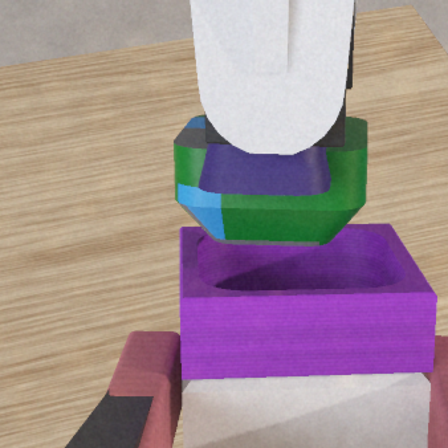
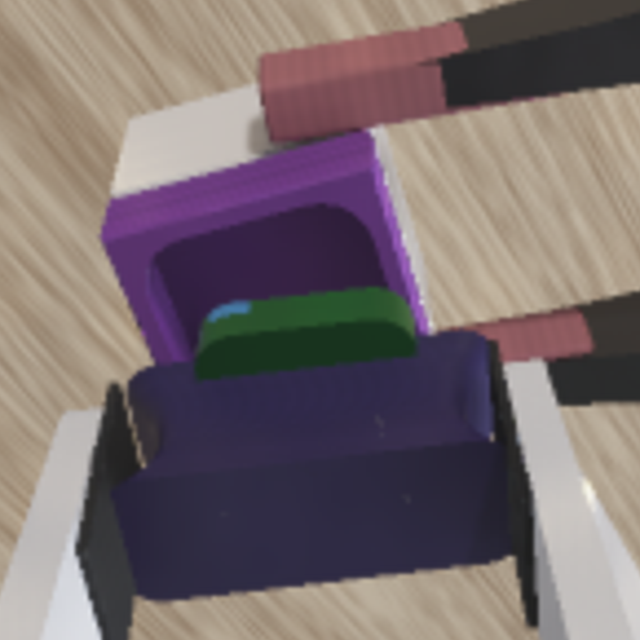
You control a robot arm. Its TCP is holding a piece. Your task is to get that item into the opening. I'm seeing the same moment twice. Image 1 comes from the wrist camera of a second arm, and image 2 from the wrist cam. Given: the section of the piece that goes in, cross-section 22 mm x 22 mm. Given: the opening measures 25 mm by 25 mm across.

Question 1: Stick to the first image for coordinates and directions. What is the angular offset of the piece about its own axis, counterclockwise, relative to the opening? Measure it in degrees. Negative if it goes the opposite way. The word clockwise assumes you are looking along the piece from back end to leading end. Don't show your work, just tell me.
-9

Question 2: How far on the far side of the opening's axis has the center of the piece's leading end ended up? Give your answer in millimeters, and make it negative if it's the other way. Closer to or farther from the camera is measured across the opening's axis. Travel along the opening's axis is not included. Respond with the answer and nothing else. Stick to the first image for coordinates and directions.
-3

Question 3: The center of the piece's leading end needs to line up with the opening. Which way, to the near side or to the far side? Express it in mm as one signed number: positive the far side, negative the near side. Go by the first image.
3

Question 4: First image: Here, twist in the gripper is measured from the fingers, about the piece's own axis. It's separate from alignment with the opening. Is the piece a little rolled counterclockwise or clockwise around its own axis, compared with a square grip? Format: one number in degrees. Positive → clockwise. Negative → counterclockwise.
-1

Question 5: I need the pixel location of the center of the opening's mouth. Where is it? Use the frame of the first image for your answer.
(297, 256)

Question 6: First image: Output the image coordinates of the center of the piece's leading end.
(274, 228)

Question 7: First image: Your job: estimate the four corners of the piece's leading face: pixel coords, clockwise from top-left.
(224, 211), (334, 214), (330, 246), (209, 243)

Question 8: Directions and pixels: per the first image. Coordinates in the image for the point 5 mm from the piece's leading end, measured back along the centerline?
(274, 188)

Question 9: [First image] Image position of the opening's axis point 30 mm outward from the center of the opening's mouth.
(299, 11)

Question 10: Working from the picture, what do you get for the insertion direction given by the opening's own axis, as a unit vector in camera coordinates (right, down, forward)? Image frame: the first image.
[-0.01, 0.93, 0.36]

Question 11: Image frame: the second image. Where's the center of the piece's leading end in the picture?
(316, 363)

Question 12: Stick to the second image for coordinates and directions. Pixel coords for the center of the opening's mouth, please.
(280, 324)

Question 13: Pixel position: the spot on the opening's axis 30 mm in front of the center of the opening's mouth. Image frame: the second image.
(276, 481)

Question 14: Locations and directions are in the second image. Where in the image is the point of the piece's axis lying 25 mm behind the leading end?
(317, 497)

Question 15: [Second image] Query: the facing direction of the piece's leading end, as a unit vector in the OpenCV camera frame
[-0.09, -0.60, 0.80]

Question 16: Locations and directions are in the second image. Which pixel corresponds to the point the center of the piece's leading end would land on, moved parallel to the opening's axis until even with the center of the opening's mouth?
(316, 341)

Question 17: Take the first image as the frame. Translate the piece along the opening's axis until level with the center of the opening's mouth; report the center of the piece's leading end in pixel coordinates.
(274, 264)

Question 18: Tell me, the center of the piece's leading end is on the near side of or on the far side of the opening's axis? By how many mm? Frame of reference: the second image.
far side, 2 mm

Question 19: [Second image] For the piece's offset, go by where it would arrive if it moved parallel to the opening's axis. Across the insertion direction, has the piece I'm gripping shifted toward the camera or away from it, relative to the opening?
It has shifted away from the camera.
